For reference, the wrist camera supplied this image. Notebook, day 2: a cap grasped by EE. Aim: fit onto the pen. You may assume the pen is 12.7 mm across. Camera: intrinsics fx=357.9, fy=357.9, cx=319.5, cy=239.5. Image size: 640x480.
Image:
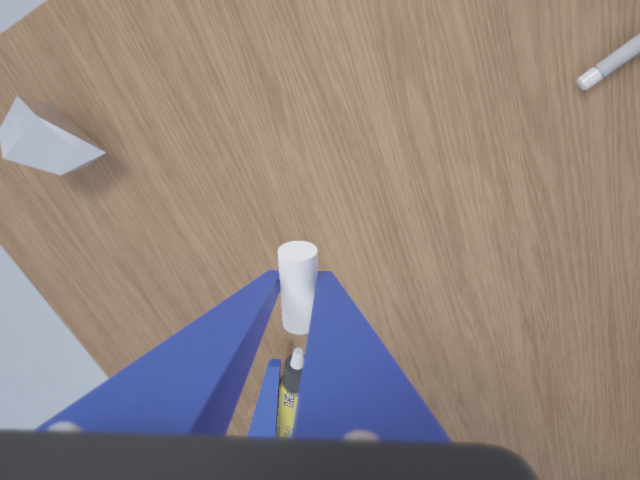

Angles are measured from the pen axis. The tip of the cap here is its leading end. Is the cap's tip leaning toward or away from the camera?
It's leaning toward the camera.
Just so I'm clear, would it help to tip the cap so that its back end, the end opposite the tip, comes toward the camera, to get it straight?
Yes
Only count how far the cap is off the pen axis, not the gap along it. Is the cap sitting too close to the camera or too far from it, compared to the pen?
Too far
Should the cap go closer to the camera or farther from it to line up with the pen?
Closer
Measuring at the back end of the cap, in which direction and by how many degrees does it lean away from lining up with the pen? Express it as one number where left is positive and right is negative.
+5°
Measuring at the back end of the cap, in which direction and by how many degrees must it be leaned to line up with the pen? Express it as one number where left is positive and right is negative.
-5°
